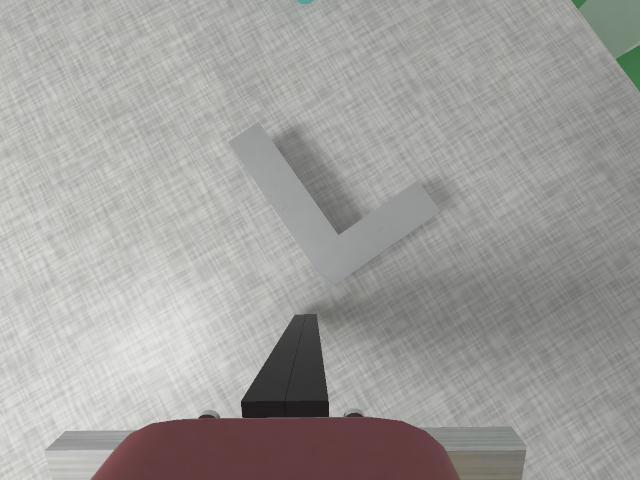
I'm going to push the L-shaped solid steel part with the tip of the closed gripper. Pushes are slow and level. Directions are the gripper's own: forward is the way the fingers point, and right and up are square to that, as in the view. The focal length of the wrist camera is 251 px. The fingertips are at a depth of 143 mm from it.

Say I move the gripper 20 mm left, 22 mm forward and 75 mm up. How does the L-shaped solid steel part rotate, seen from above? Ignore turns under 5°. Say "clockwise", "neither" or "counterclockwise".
clockwise

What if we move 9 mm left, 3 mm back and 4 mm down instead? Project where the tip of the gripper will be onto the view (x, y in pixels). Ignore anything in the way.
(289, 327)
